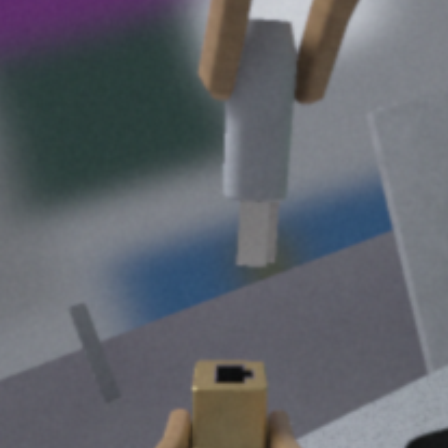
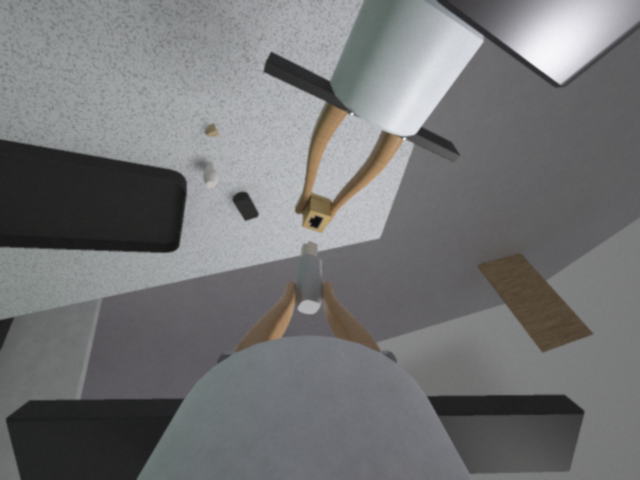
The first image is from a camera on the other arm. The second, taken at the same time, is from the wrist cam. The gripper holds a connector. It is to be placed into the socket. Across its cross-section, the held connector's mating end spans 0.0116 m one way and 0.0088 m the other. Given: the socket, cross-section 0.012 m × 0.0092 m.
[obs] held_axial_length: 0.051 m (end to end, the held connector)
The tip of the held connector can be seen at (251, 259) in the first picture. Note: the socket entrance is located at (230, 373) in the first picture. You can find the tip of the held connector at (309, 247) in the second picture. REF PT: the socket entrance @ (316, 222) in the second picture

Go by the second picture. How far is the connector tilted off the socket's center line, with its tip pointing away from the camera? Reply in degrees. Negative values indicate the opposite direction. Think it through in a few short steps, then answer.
If it were straight, the connector would be seen about 45° from end-on
It's seen about 41° from end-on
Its rear end leans 45 - 41 = 4° closer to the camera, so its tip points farther from the camera
Final answer: 4
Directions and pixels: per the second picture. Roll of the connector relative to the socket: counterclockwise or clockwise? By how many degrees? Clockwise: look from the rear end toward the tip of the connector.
Clockwise, 2°
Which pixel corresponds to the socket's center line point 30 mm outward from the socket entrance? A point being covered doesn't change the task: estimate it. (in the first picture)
(231, 256)
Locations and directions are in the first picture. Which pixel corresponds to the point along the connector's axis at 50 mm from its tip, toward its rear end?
(264, 28)
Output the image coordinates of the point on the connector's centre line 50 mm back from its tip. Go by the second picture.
(308, 305)
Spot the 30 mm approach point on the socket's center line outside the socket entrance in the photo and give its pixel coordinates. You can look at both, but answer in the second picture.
(317, 248)
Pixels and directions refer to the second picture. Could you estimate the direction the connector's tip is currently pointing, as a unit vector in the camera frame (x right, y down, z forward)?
[-0.02, -0.63, 0.78]
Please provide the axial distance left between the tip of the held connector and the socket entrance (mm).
28.9 mm
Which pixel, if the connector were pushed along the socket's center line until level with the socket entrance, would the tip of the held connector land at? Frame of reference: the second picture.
(309, 222)
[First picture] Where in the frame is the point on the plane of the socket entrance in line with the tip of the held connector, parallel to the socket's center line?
(249, 370)
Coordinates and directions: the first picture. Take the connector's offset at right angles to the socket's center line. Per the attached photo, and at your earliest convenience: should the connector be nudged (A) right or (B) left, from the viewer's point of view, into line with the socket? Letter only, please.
B
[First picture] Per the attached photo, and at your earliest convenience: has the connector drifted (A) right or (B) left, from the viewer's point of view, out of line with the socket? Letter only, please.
A
